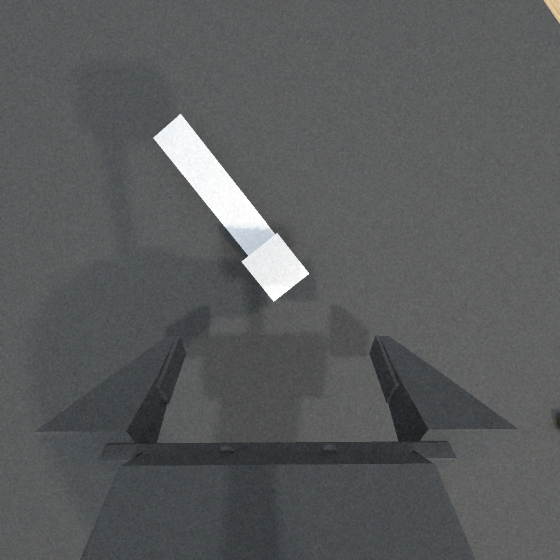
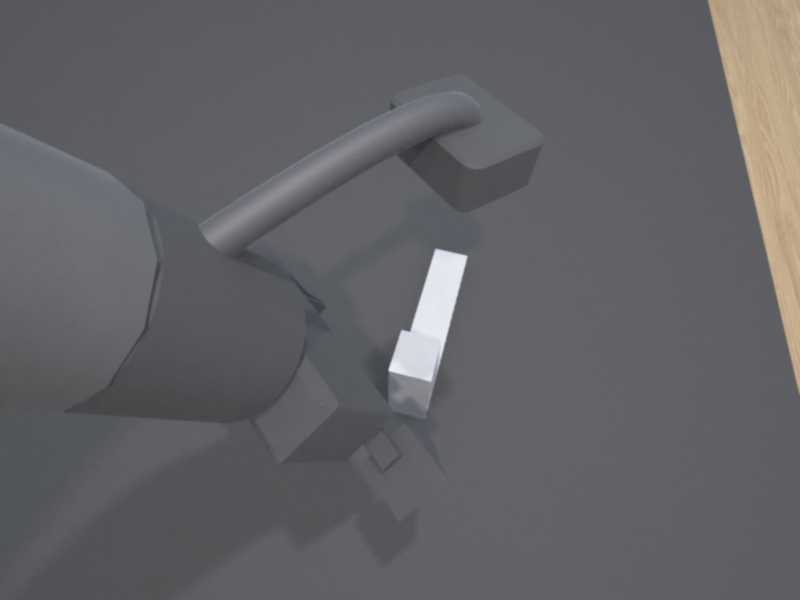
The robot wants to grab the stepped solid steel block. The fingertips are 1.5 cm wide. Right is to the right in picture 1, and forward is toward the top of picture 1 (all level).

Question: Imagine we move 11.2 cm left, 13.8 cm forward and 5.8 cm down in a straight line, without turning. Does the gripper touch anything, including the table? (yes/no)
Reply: yes
